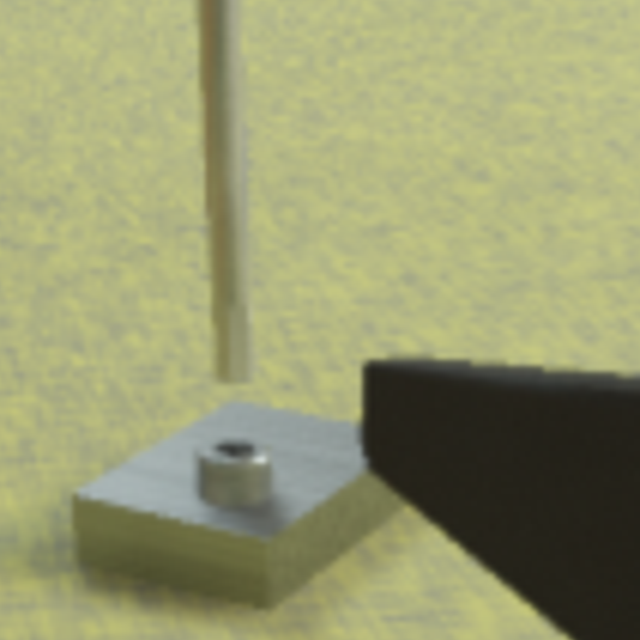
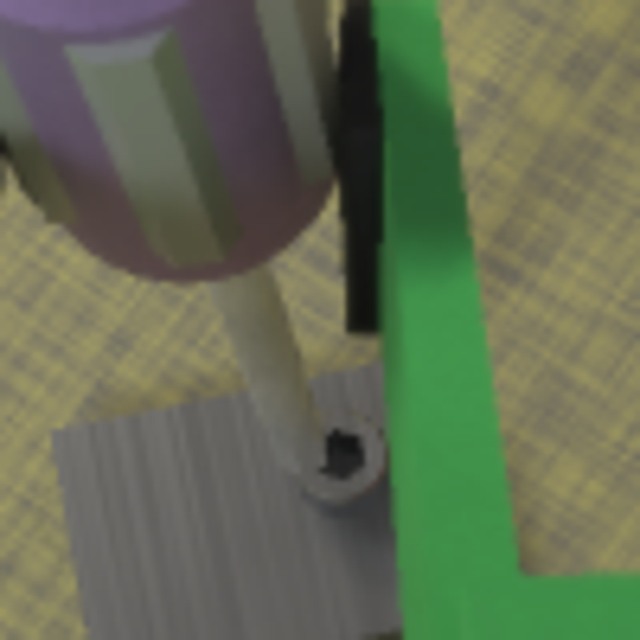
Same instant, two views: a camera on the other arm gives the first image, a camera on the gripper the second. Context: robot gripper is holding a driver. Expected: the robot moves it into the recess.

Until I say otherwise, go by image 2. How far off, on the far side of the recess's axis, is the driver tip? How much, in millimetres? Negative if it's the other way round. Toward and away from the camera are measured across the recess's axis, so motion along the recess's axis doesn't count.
-1.7
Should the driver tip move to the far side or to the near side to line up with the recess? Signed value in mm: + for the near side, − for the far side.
-1.7
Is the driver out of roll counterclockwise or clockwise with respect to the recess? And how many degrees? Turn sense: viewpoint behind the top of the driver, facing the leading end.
Can't tell exactly from this view: somewhere between 20.0° clockwise and 10.0° counterclockwise. A closer look or another angle would help.
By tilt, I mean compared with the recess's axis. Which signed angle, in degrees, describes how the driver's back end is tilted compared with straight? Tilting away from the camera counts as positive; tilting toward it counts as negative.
-3.2°
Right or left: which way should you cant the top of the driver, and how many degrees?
Right, 2.0 degrees
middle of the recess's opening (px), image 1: [234, 448]
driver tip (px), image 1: [236, 380]
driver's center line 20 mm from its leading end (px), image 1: [228, 222]
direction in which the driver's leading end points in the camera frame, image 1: [0.04, 0.98, 0.21]
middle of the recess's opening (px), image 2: [339, 455]
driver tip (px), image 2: [303, 452]
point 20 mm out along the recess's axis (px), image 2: [327, 388]
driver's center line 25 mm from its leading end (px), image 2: [278, 381]
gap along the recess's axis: 7.7 mm
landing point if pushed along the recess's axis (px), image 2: [309, 477]
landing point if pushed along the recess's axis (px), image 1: [237, 437]
